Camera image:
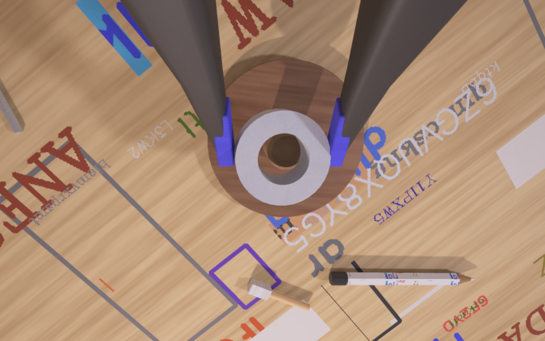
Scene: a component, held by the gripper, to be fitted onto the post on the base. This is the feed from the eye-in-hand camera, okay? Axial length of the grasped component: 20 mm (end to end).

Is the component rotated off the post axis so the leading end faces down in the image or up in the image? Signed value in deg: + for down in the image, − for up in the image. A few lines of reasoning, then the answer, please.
Leading end at [277, 152]
20 mm back along its center line: [283, 159]
If it were straight, that would be at [283, 160]
The difference has a component of 0.6 px up in the image
At about 2.02 px/mm, that's 0.6 / 2.02 = 0.3 mm
Its rear end leans asin(0.3 / 20) = 1° that way, so its leading end points down in the image
So: 1
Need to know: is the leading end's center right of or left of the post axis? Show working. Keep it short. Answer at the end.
Leading end at [277, 152], post at [286, 151]
Gap along the axis ≈ 6.7 mm
Pushed straight on, it lands at [275, 150]
Its miss has a component of 11.1 px left
Scale that way ≈ 1.75 px/mm
Offset = 11.1 / 1.75 = 6.3 mm
So: left
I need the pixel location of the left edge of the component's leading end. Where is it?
[234, 153]
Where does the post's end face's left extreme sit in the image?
[271, 152]
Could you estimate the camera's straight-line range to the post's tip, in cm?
18.5 cm
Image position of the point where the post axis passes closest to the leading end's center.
[289, 153]
